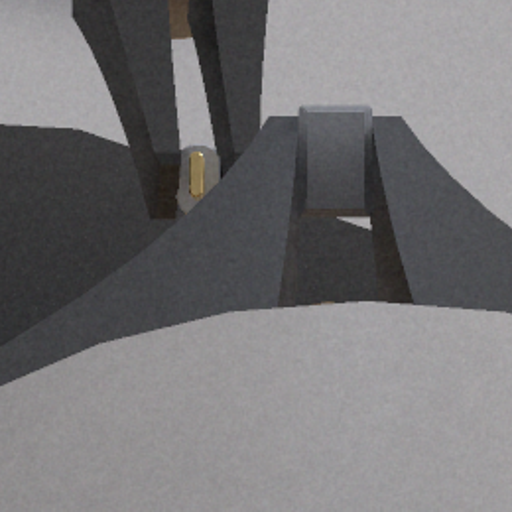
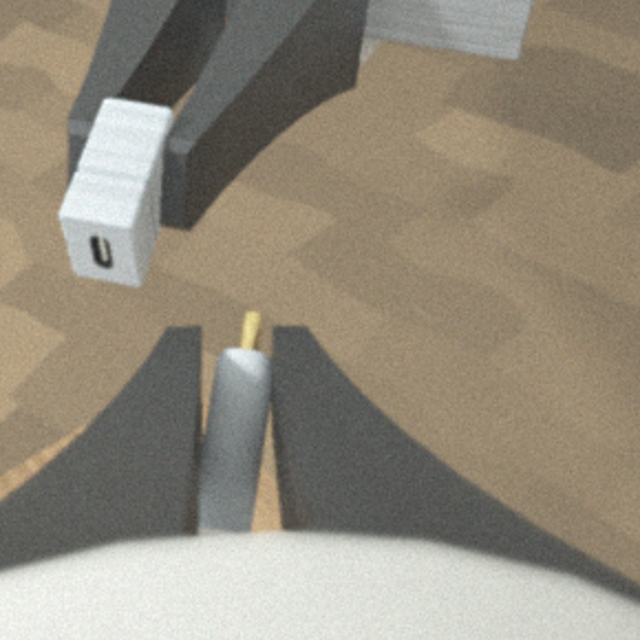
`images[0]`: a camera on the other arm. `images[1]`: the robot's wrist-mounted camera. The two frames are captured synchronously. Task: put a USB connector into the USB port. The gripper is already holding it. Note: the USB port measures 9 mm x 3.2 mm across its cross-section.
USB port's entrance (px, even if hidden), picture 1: [333, 167]
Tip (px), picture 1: [196, 173]
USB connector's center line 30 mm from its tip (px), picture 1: [204, 192]
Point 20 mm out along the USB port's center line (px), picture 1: [332, 172]
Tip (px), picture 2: [253, 322]
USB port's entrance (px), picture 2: [101, 252]
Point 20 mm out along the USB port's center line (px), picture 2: [60, 368]
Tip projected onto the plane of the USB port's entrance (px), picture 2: [262, 286]
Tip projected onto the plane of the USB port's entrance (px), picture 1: [191, 172]

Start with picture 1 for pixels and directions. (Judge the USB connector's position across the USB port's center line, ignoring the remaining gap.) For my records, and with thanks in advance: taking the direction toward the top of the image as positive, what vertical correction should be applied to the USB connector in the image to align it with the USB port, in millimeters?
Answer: +1 mm

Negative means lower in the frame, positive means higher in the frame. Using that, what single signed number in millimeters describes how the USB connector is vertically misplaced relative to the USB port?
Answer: -1 mm

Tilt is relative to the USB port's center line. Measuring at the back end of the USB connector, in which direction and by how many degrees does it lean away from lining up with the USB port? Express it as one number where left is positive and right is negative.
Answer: +4°

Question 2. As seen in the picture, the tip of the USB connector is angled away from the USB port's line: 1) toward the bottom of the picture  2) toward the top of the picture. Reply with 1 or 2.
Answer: 2

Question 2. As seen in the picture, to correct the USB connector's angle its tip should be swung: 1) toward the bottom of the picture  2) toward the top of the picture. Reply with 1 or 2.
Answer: 1

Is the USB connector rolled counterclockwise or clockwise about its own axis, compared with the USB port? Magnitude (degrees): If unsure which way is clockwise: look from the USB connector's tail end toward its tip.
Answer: Clockwise, 2°

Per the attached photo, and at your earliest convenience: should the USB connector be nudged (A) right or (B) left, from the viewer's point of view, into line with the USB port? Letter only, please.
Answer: A

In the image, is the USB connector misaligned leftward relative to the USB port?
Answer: Yes

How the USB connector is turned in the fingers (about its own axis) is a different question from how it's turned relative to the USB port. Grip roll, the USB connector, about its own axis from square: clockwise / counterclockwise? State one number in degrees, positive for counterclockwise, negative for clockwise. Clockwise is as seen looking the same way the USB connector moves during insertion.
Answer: 0

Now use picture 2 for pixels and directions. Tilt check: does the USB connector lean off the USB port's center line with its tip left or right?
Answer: Left

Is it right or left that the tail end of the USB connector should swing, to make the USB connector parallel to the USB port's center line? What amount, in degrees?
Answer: Left, 5°
